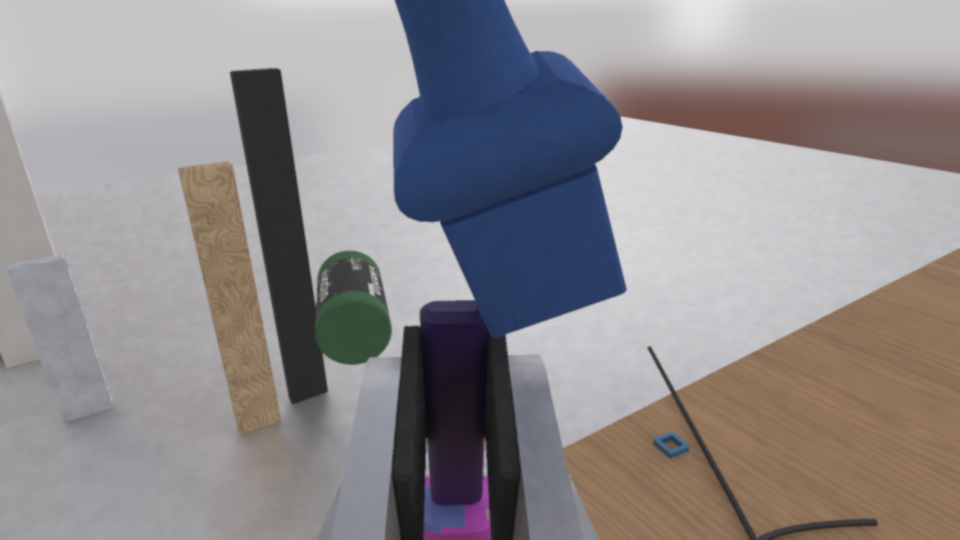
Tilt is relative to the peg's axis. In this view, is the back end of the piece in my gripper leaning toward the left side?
Yes
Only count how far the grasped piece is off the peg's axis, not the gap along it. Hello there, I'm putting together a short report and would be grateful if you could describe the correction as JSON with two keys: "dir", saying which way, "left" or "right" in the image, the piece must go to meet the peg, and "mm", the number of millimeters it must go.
{"dir": "left", "mm": 11}
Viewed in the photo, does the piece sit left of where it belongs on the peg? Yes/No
No
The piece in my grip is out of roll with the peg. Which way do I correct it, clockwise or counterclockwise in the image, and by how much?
Clockwise, by 5.2°.
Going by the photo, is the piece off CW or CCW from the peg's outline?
It's off 5.2° CCW.
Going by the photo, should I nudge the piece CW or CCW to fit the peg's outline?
Nudge it 5.2° CW.
